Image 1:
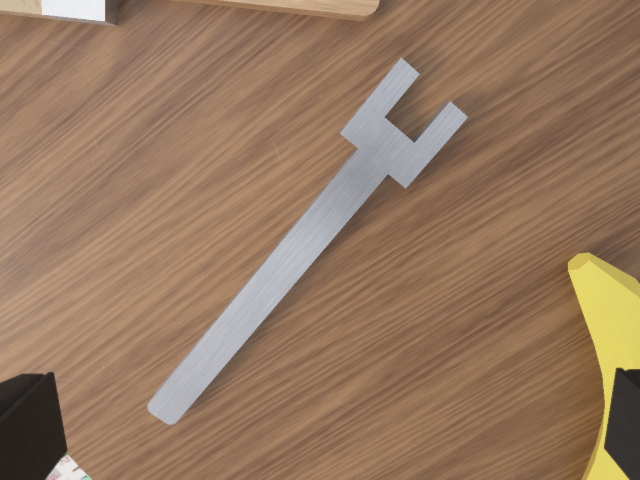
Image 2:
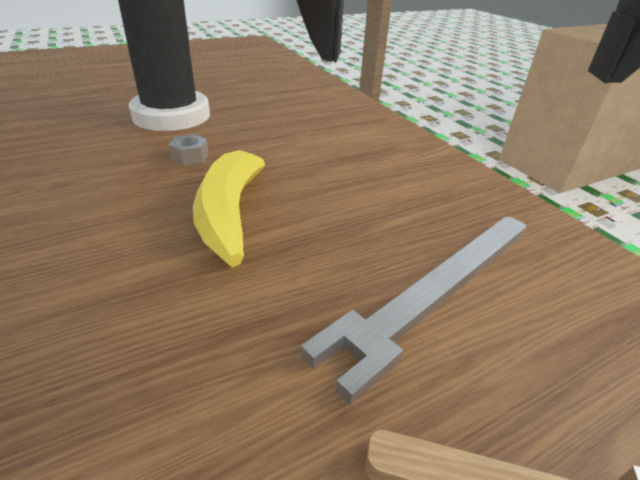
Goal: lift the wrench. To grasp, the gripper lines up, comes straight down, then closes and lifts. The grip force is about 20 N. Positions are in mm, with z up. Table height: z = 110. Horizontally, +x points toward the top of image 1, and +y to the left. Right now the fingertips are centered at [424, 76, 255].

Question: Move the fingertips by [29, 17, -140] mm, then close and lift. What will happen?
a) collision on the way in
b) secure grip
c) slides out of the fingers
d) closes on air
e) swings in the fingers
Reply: a

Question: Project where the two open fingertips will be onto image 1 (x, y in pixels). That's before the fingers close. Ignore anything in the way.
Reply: [176, 175] and [412, 171]
